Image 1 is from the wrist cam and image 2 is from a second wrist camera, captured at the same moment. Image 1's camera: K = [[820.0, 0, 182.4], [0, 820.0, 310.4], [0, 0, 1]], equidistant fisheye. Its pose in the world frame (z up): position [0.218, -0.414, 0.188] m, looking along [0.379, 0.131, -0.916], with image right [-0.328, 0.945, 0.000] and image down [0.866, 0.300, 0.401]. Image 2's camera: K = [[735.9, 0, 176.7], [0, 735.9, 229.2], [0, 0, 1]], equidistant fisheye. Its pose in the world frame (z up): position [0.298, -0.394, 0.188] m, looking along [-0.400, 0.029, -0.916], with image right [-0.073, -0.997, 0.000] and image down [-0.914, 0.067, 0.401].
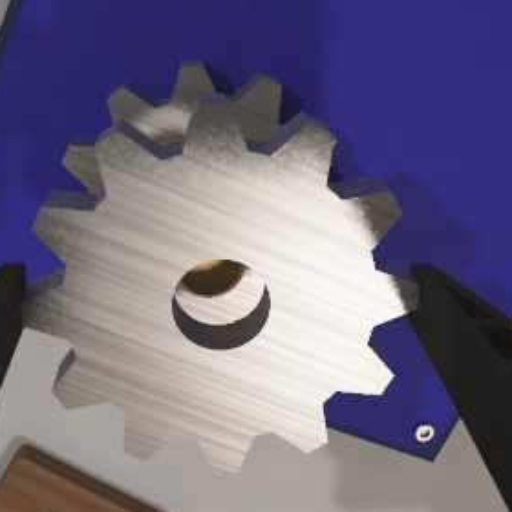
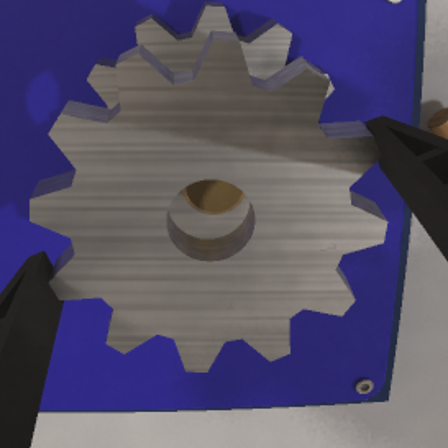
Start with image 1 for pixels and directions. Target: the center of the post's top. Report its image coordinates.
(208, 265)
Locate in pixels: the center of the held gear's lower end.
(218, 282)
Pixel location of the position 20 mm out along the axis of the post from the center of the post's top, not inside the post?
(213, 321)
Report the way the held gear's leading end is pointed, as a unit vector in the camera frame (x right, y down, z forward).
[0.00, -0.40, 0.92]
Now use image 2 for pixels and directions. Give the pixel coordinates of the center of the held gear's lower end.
(208, 201)
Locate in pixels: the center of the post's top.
(214, 185)
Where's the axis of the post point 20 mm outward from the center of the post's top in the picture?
(221, 235)
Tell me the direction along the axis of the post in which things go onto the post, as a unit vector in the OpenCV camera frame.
[0.00, -0.40, 0.92]
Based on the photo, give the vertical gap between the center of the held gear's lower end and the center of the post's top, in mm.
6.4 mm
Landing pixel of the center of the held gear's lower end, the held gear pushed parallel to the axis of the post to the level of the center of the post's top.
(207, 186)
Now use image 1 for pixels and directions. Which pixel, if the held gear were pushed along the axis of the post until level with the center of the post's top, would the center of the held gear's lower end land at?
(216, 266)
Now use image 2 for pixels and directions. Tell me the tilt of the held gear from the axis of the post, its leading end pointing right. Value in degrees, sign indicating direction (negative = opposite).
0
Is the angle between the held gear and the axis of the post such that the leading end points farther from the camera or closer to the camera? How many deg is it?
0 deg
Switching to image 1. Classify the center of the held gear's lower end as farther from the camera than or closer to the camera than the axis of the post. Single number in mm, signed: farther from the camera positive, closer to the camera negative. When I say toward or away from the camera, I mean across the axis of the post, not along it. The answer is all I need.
0.4
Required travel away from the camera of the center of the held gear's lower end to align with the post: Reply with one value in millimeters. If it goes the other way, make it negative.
-0.4
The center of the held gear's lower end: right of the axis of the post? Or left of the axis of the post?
Right
